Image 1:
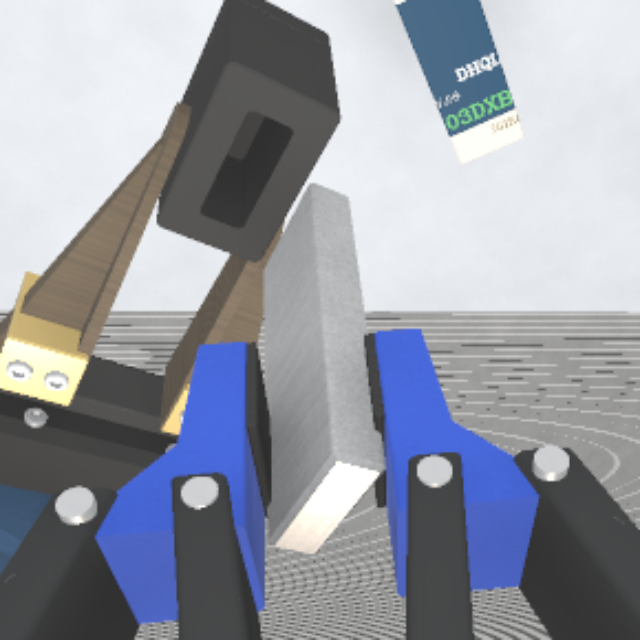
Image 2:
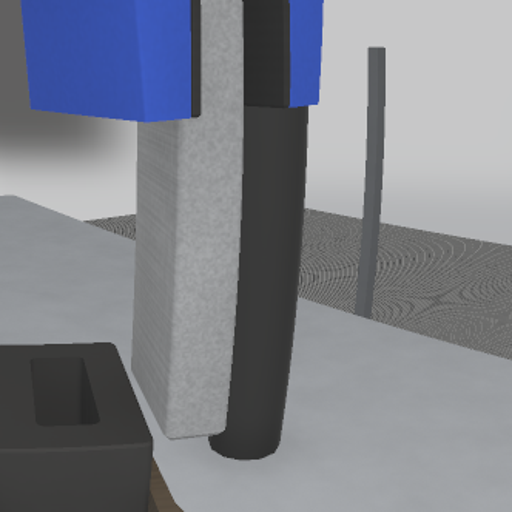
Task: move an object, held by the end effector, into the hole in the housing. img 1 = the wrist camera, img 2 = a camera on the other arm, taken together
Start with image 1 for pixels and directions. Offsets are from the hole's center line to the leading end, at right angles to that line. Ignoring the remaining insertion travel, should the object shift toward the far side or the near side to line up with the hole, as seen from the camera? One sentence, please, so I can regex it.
It should shift toward the near side.
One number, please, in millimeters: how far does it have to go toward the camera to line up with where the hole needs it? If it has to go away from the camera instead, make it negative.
+13 mm
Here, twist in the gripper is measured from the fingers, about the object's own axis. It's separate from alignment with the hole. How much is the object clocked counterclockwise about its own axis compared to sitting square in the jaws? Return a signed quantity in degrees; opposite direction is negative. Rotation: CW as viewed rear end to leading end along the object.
-29
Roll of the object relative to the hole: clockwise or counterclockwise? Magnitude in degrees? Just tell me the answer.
2 degrees counterclockwise
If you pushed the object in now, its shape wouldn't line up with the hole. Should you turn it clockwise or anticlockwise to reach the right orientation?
Turn it clockwise.
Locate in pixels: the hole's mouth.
(245, 173)
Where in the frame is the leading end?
(304, 233)
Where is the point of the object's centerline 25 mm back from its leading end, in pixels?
(310, 318)
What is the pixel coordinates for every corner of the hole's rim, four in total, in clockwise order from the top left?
(249, 108), (295, 130), (241, 230), (198, 213)
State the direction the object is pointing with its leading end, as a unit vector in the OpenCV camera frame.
[-0.12, -0.74, 0.66]
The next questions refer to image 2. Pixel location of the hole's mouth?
(62, 388)
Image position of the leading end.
(173, 402)
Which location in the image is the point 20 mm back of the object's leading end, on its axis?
(181, 274)
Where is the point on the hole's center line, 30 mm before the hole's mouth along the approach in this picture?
(64, 198)
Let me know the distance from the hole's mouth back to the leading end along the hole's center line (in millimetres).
0
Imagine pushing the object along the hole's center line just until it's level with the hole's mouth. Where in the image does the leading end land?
(173, 403)
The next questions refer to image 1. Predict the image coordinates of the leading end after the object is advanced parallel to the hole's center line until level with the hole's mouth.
(304, 233)
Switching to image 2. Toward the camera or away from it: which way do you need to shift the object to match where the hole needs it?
Away
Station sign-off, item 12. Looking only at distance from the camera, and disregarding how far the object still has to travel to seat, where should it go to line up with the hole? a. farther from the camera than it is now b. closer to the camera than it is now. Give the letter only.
a
